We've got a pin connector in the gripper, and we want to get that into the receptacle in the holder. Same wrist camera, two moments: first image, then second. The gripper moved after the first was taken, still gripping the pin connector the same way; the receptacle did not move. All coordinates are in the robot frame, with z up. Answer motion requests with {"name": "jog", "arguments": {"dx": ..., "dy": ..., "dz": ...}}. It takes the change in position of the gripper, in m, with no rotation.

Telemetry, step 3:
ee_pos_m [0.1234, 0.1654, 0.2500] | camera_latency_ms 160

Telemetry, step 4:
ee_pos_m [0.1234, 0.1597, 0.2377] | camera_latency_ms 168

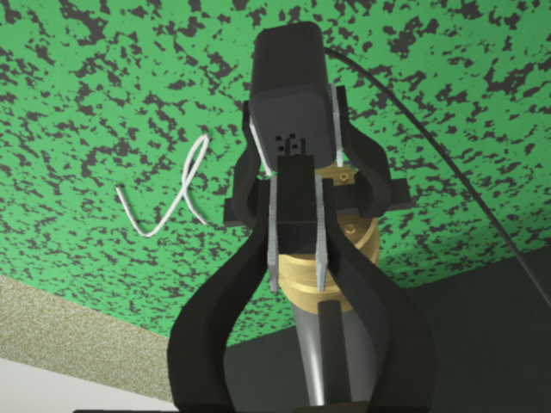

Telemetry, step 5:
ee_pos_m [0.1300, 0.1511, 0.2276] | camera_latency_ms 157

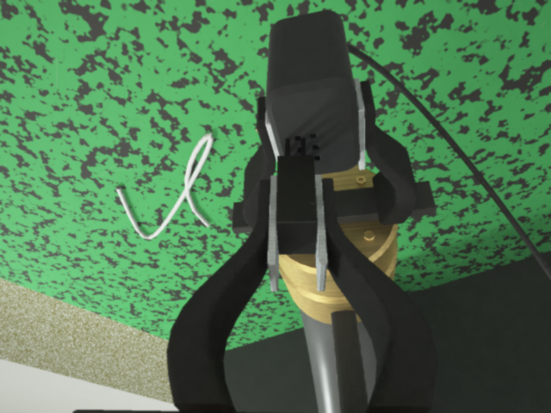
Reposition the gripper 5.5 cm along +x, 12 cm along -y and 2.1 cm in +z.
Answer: {"name": "jog", "arguments": {"dx": 0.0550, "dy": -0.1200, "dz": 0.0210}}
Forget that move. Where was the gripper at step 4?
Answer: [0.1234, 0.1597, 0.2377]
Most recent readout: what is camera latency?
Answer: 157 ms
